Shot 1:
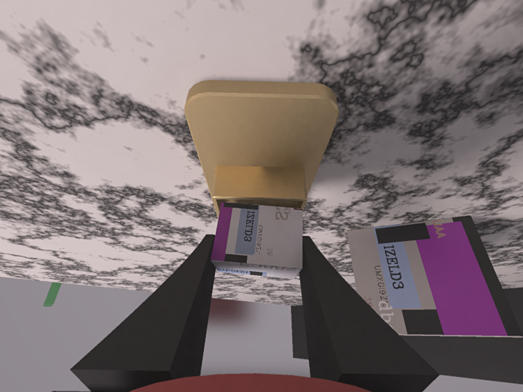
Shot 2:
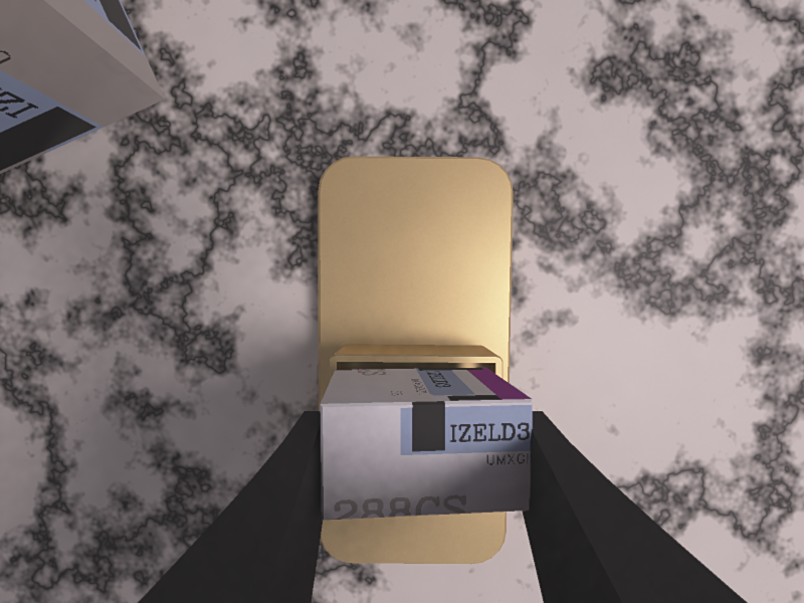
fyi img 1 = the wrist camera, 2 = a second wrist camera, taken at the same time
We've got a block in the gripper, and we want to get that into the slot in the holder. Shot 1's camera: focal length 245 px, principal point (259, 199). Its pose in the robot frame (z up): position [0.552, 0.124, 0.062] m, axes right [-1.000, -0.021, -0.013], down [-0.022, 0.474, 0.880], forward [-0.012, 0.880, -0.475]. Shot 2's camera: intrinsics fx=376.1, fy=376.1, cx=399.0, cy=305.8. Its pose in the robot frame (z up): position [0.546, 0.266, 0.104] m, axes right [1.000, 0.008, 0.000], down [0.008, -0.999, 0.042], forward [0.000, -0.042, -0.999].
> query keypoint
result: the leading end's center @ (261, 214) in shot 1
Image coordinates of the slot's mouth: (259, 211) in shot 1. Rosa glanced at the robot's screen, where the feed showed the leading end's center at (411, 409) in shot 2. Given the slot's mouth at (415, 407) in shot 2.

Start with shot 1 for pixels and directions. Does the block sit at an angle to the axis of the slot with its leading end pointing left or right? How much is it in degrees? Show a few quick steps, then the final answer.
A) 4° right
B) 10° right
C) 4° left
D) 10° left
Leading end at (261, 214)
20 mm back along its center line: (257, 252)
If it were straight, that would be at (261, 253)
The difference has a component of 3.3 px left
At about 2.15 px/mm, that's 3.3 / 2.15 = 1.5 mm
Its rear end leans asin(1.5 / 20) = 4° that way, so its leading end points right
Answer: A
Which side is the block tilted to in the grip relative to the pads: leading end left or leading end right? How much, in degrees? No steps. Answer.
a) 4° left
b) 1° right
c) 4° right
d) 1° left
c
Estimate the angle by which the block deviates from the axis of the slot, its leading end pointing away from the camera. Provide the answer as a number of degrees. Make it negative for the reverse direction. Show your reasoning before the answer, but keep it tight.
Leading end at (261, 214)
20 mm back along its center line: (257, 252)
If it were straight, that would be at (261, 253)
The difference has a component of 0.1 px towards the camera
At about 0.6 px/mm, that's 0.1 / 0.6 = 0.2 mm
Its rear end leans asin(0.2 / 20) = 1° that way, so its leading end points away from the camera
Answer: +1
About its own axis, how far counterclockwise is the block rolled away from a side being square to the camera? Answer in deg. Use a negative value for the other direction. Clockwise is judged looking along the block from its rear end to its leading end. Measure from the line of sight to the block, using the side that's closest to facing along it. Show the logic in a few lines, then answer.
Across its leading end, its midline runs from (225, 210) to (298, 217)
Square to the camera, that would run from (224, 210) to (298, 217)
So it's rolled about 1° counterclockwise
Answer: +1
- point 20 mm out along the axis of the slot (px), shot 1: (258, 249)
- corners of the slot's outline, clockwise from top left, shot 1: (215, 199), (303, 201), (295, 221), (221, 219)
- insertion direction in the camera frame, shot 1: [0.01, -0.88, 0.47]
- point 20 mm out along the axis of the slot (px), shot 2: (420, 438)
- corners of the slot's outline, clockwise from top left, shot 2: (336, 361), (496, 362), (494, 453), (336, 452)
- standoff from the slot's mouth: 1.6 mm
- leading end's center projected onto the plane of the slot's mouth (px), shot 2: (411, 407)
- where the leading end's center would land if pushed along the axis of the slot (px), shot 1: (261, 211)
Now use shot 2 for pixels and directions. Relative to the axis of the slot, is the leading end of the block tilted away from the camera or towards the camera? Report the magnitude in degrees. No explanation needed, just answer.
1° towards
